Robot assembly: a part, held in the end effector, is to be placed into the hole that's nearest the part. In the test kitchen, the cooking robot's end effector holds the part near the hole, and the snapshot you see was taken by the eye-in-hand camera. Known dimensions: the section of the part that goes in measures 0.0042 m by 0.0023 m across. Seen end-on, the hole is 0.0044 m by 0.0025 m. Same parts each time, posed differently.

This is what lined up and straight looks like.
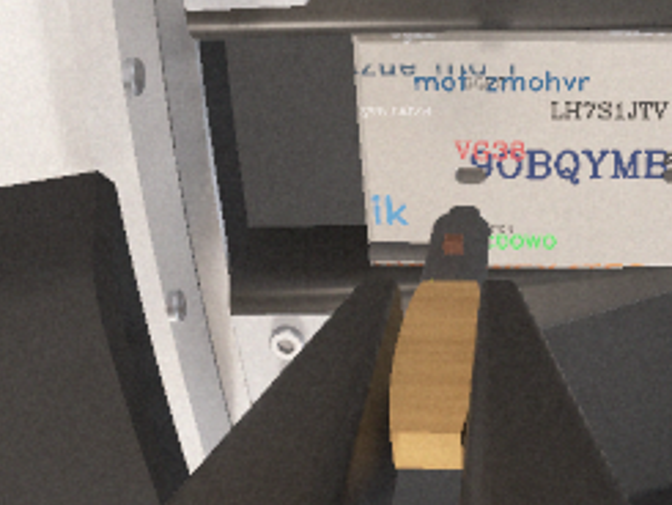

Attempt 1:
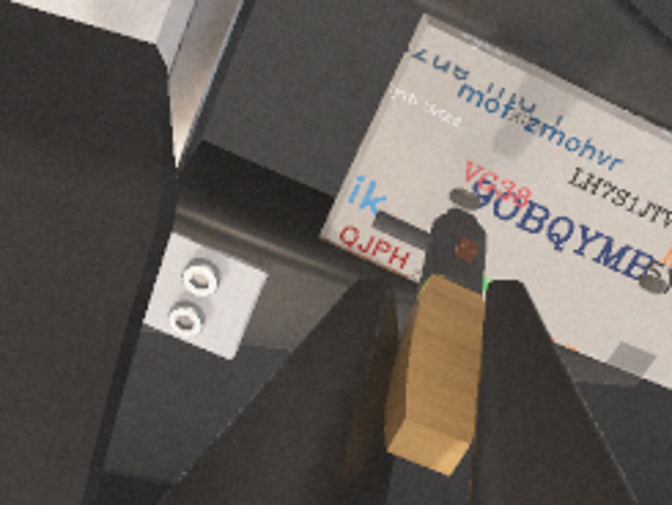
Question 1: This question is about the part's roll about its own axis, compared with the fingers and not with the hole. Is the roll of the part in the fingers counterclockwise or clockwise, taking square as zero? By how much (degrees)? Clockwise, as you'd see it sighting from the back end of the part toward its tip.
Clockwise, 27.3°

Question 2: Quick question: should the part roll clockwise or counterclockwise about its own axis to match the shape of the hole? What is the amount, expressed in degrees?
0.0°

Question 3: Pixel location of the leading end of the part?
(461, 217)

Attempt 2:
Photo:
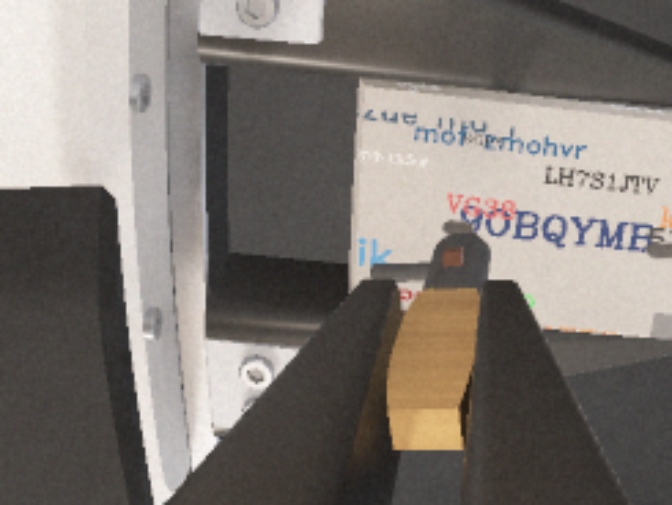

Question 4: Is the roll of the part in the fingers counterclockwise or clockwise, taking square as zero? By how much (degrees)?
Counterclockwise, 2.9°

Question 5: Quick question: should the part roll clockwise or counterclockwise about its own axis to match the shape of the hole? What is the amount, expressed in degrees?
Clockwise, 9.7°

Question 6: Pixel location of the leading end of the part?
(465, 240)

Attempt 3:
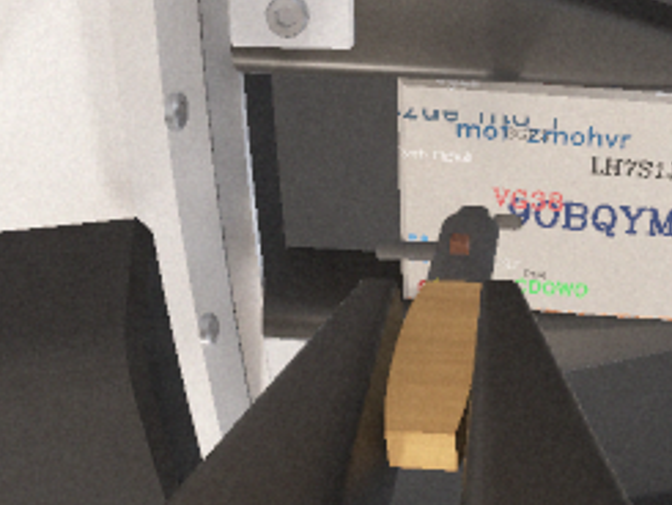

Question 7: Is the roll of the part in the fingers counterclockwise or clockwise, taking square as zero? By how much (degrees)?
0.0°

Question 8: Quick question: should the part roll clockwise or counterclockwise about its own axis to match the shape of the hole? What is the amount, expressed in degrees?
Clockwise, 2.4°

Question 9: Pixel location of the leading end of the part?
(474, 213)
